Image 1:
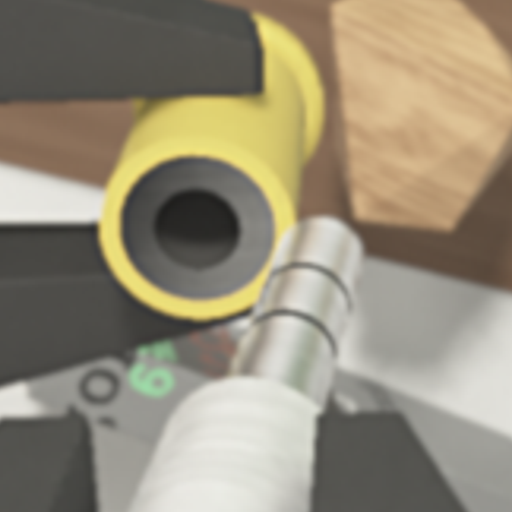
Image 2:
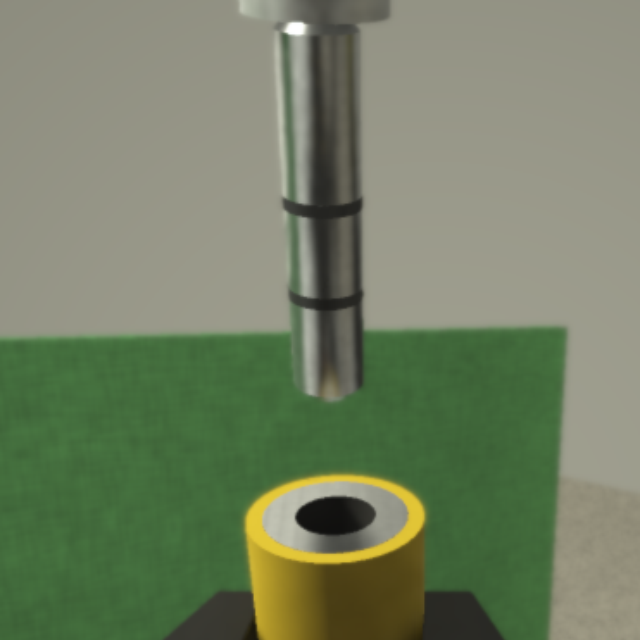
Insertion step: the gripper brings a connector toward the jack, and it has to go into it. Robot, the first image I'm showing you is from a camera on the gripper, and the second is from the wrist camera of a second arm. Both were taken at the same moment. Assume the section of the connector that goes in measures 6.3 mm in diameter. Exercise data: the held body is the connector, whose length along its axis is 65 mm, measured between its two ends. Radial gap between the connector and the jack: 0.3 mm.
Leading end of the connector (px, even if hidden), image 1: [322, 252]
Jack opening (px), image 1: [197, 229]
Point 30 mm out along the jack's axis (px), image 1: [152, 403]
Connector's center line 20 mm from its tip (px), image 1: [280, 377]
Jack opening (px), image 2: [335, 515]
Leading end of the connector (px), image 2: [329, 389]
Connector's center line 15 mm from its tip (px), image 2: [323, 224]
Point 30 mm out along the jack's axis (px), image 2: [314, 136]
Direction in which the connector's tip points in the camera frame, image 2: [-0.04, 0.80, 0.60]
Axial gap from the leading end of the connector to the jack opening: 0.75 cm
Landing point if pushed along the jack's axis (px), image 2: [333, 463]
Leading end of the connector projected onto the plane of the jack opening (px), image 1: [324, 216]
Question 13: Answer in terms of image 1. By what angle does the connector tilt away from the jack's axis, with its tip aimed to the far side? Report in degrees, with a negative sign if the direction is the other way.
-3
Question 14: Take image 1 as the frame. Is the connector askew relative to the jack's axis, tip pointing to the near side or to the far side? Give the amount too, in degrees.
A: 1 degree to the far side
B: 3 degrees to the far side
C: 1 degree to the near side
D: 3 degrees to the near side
D
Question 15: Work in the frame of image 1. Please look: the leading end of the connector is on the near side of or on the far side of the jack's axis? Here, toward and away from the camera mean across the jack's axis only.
Near side
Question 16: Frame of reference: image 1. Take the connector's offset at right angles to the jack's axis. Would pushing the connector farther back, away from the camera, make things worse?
No
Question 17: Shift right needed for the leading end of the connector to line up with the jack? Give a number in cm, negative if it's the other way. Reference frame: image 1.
-0.97
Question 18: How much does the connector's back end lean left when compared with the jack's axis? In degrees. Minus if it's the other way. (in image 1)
6
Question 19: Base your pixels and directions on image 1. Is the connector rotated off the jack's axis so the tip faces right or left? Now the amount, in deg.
Right, 6 degrees
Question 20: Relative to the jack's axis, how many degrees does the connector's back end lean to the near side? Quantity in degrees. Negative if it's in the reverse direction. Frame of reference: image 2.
7
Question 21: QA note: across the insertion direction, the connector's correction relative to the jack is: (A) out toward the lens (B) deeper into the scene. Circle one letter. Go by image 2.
A
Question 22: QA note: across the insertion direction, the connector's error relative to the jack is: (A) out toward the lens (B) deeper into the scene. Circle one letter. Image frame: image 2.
B
